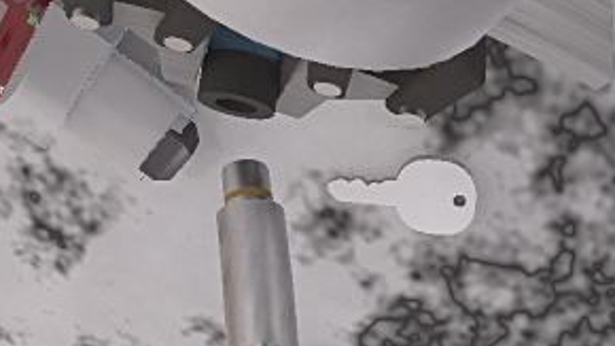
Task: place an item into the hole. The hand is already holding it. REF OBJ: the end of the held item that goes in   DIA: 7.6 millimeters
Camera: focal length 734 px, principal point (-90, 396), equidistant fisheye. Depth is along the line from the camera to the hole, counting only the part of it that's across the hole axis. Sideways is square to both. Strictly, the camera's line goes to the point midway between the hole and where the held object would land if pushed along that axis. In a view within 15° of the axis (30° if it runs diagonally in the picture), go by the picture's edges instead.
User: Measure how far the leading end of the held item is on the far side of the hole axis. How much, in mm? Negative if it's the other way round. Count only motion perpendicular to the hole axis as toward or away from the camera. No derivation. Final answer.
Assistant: -19.0
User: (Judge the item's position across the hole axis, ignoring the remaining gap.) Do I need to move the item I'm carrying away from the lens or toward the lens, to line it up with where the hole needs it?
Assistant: I need to move it away from the lens.
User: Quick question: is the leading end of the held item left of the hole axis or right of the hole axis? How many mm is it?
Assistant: Right, 3.4 mm
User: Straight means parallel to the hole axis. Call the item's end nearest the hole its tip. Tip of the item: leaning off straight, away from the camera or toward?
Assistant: Away
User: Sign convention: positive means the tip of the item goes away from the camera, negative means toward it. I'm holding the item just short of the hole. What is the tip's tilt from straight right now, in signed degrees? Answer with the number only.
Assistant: 18
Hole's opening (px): (235, 106)
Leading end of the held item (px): (244, 170)
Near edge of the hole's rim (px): (236, 100)
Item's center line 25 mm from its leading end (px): (261, 327)
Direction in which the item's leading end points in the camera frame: [0.04, -0.98, 0.18]
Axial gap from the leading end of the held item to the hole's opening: 15.2 mm
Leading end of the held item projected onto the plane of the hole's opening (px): (260, 78)
